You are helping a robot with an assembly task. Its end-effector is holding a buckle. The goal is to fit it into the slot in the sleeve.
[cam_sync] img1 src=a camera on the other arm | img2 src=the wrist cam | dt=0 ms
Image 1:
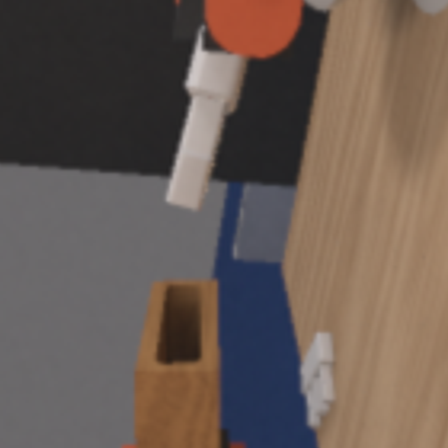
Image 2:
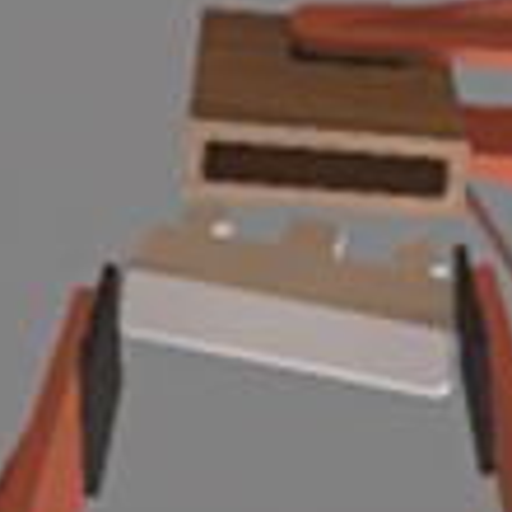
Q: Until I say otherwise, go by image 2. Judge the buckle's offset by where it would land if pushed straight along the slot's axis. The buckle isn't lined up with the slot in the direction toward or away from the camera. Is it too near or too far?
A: Too near
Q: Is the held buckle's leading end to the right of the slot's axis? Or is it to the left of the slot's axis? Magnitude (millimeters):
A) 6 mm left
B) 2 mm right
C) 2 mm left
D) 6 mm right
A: C
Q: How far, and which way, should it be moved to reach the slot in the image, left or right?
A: 2 mm right
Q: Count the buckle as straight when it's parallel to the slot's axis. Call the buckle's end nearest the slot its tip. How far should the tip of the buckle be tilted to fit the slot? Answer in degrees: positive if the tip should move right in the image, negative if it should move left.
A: -7°
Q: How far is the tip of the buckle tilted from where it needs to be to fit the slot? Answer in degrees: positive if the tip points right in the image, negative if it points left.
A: +7°
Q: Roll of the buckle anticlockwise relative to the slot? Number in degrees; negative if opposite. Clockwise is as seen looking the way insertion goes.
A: -2
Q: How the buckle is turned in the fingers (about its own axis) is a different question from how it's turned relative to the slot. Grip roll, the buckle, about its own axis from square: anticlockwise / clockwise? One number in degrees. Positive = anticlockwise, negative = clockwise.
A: -11
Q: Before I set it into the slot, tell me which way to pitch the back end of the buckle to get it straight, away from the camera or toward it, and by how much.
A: Away from the camera by 17°
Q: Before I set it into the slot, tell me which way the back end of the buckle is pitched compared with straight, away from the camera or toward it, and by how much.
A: Toward the camera by 17°
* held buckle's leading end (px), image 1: (186, 201)
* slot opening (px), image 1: (181, 319)
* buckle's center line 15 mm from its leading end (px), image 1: (207, 118)
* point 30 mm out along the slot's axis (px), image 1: (179, 145)
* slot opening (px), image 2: (325, 169)
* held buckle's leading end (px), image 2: (315, 239)
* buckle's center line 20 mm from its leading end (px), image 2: (296, 289)
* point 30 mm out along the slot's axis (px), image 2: (331, 294)
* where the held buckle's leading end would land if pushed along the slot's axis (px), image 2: (313, 162)
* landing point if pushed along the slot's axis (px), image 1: (187, 315)
